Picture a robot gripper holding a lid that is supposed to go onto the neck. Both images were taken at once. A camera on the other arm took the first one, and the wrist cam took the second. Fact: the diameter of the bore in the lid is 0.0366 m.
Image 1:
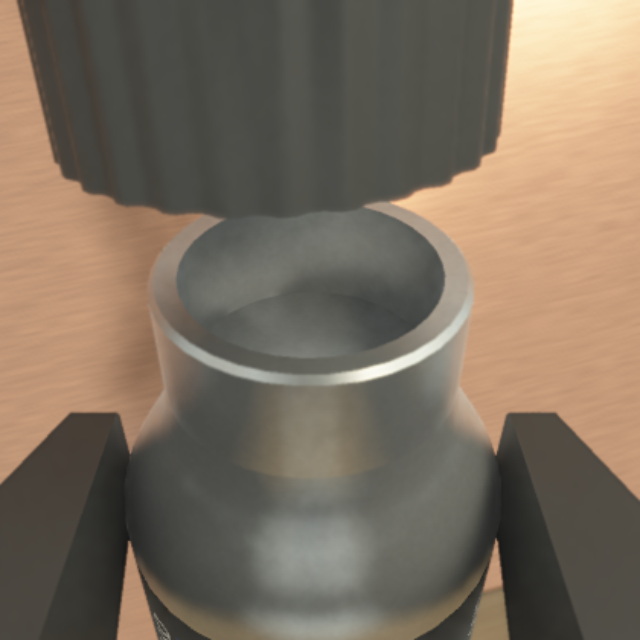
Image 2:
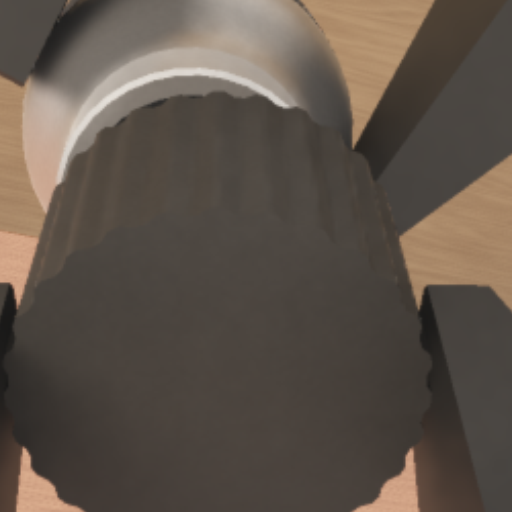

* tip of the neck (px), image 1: (310,270)
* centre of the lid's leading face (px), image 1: (277,131)
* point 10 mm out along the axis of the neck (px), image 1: (309,183)
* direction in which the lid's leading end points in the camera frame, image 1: [0.04, 0.78, 0.63]
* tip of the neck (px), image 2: (192,207)
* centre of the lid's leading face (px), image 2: (219,259)
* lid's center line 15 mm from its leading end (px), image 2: (218,331)
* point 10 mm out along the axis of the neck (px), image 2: (194,234)
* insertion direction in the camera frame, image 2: [-0.05, -0.42, 0.91]
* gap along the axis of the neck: 15 mm
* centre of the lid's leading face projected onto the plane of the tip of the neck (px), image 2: (214,214)
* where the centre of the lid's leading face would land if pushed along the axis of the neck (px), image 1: (283,273)

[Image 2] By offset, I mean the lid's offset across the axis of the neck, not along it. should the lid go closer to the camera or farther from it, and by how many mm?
closer to the camera, 1 mm

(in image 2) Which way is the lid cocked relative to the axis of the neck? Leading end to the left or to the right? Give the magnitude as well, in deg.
3.2° right

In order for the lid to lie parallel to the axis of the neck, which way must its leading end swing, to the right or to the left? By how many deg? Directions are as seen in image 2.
3.2° left

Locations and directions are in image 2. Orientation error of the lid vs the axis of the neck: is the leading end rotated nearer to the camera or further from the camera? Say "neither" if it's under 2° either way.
nearer

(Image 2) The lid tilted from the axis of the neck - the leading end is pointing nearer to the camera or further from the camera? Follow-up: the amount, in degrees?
8.1° nearer

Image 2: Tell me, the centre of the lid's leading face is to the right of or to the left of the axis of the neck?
right

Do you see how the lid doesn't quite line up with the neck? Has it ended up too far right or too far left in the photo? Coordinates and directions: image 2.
It's ended up too far right.
